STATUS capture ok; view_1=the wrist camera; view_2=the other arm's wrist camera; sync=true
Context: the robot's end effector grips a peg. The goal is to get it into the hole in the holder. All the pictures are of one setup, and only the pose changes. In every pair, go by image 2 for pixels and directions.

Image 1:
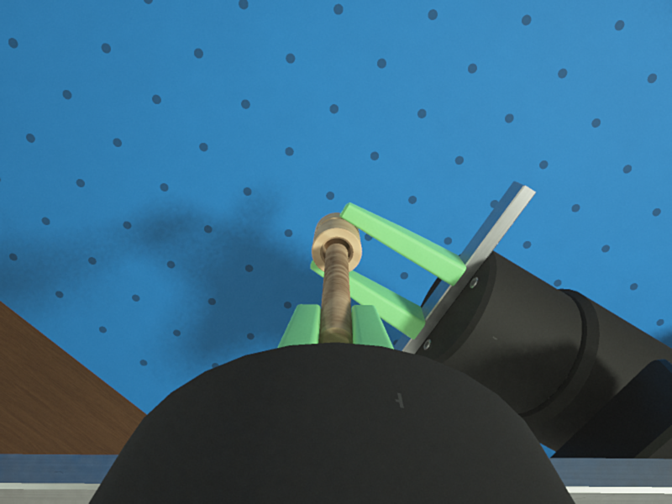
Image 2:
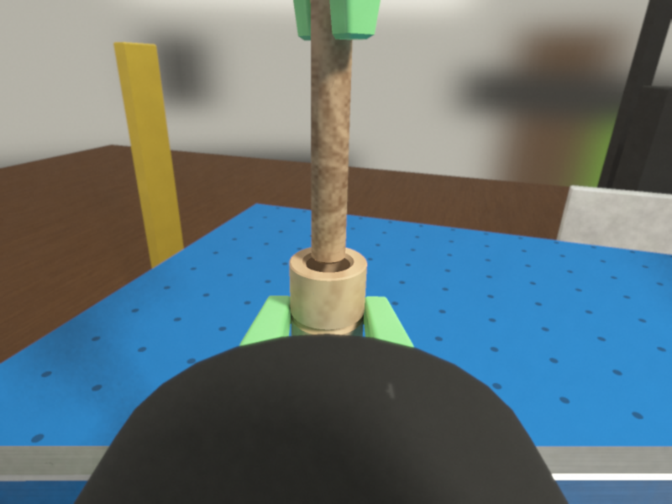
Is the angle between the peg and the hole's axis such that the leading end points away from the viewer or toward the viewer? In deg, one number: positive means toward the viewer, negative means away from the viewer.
0
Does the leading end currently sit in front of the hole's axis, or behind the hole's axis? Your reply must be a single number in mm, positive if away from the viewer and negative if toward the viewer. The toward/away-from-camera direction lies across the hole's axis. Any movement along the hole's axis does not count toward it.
0.0
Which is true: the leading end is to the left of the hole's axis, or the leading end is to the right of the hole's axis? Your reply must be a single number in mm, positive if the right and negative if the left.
0.0
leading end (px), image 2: [328, 258]
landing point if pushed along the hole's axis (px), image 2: [328, 260]

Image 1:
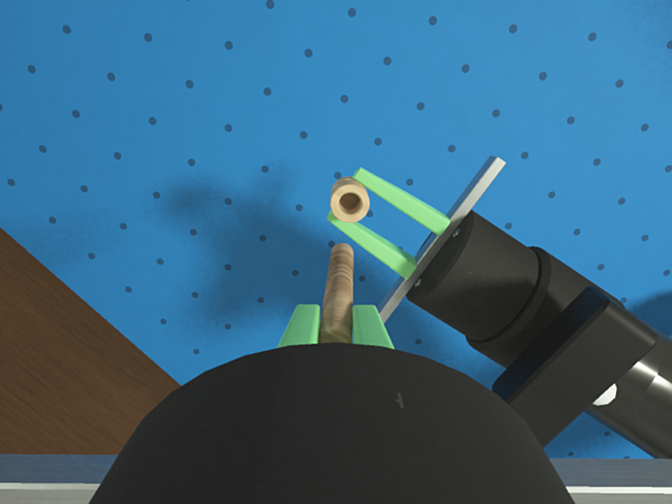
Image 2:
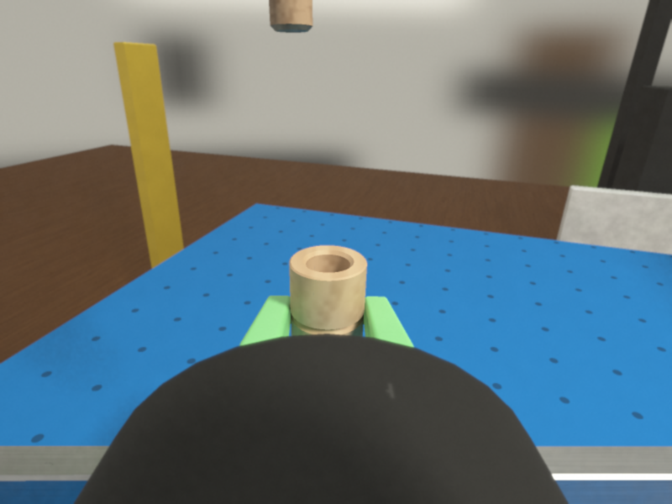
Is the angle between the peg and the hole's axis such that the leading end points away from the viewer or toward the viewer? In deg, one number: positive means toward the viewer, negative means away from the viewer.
2
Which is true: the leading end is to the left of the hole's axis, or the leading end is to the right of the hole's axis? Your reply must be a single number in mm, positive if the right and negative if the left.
-8.3
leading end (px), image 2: [291, 31]
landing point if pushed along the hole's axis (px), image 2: [296, 260]

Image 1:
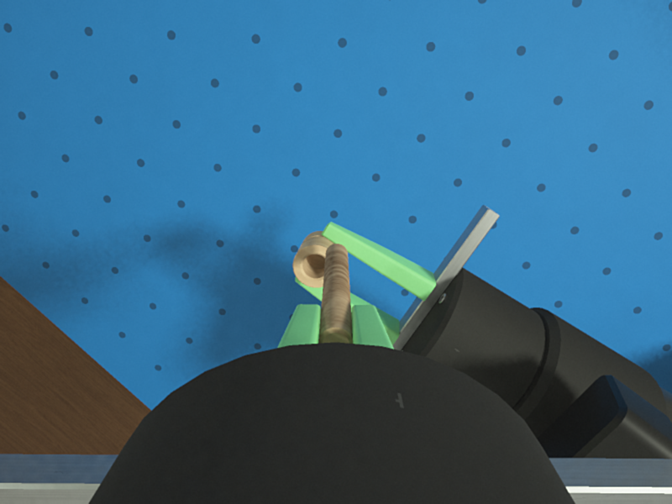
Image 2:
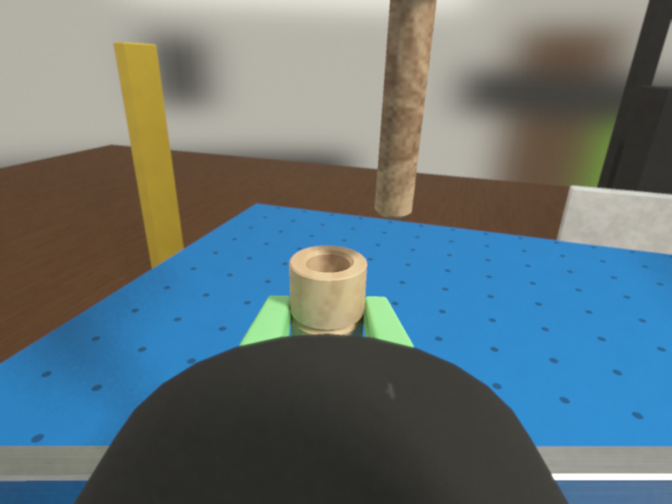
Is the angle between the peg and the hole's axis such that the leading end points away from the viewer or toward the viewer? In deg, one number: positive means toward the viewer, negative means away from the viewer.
-5
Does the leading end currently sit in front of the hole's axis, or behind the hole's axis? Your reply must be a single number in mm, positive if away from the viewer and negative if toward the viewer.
-2.2
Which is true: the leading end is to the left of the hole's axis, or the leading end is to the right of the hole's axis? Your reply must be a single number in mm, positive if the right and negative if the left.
15.5
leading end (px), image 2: [392, 212]
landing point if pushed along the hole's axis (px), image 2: [388, 267]

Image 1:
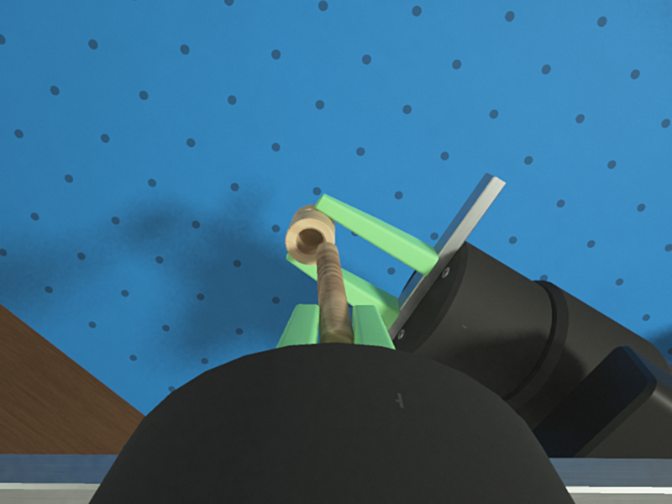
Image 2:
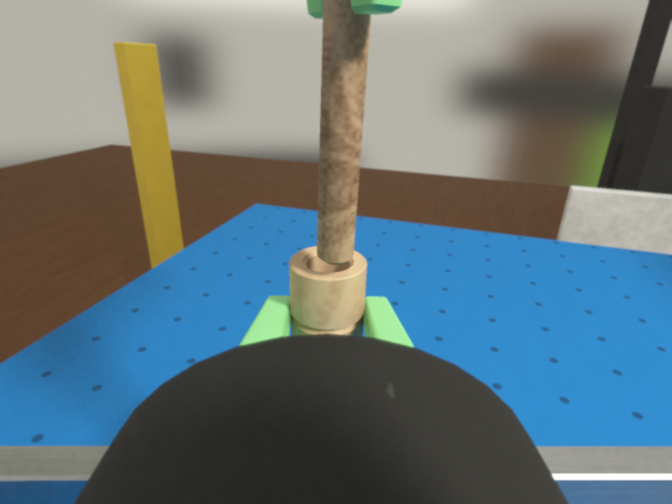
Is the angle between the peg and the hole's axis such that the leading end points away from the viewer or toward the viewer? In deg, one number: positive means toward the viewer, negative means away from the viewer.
-4
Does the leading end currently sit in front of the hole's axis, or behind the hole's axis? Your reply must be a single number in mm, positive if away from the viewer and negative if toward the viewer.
-7.2
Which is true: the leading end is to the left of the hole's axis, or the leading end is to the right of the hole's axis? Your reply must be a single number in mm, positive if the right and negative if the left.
1.6
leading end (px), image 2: [334, 257]
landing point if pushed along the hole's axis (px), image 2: [334, 273]

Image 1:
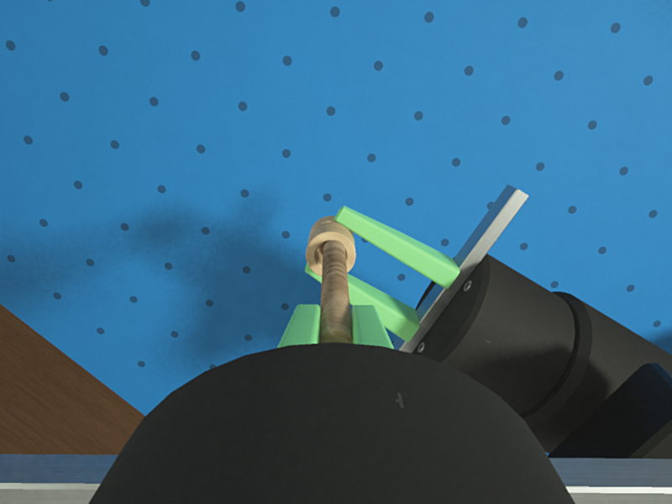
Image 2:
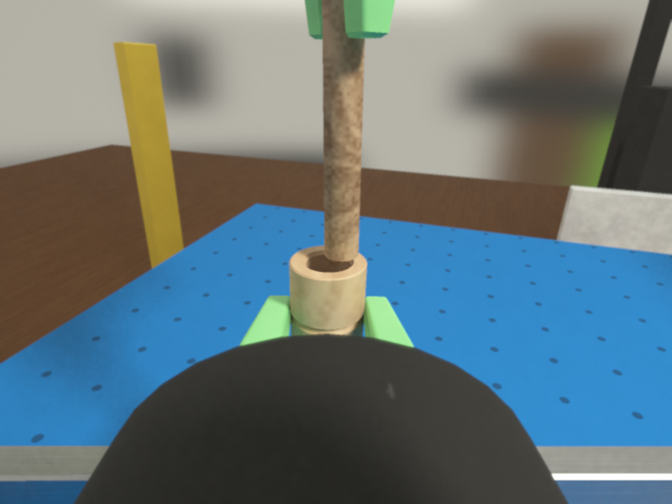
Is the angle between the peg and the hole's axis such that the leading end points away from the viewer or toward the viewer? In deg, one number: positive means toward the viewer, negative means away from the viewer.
-2
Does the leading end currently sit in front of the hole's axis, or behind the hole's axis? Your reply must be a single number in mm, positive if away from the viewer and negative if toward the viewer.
0.5
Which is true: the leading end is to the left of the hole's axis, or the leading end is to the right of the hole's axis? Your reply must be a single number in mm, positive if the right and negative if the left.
3.4
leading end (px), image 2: [341, 256]
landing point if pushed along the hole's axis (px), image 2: [341, 260]
